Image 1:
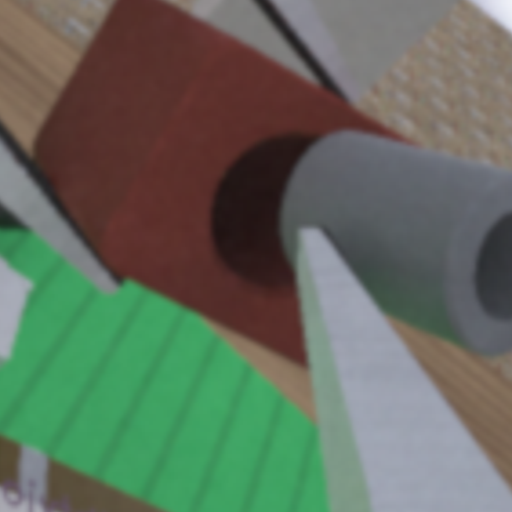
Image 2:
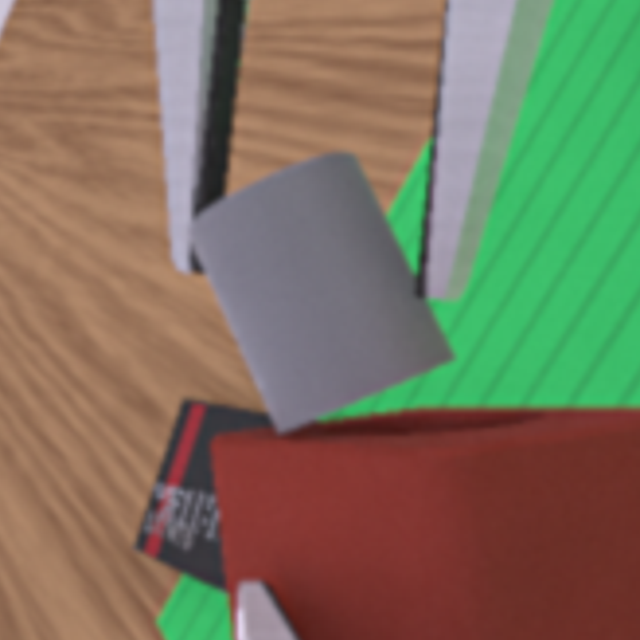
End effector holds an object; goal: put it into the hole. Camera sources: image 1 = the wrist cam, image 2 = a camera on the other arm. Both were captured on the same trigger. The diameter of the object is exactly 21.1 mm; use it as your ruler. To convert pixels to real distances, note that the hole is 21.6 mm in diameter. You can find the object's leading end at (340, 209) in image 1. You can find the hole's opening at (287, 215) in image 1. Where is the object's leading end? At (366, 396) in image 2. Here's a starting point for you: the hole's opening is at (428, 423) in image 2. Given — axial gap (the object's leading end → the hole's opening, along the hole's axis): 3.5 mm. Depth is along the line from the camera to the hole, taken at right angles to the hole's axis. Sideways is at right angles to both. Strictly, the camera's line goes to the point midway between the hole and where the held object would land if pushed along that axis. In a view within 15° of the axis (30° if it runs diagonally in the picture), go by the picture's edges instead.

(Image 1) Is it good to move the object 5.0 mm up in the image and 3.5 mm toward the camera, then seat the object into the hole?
Not yet. That move goes the wrong way. Tilt the object's tail end 14.6° down in the image and 11.2° toward the camera, pivoting on its leading end. Move the object 5.0 mm down in the image and 3.5 mm toward the camera. Then guide it straight in.
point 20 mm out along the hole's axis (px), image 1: (362, 278)
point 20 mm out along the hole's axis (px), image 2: (404, 243)
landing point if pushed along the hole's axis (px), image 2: (370, 427)
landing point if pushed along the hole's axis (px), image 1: (328, 200)
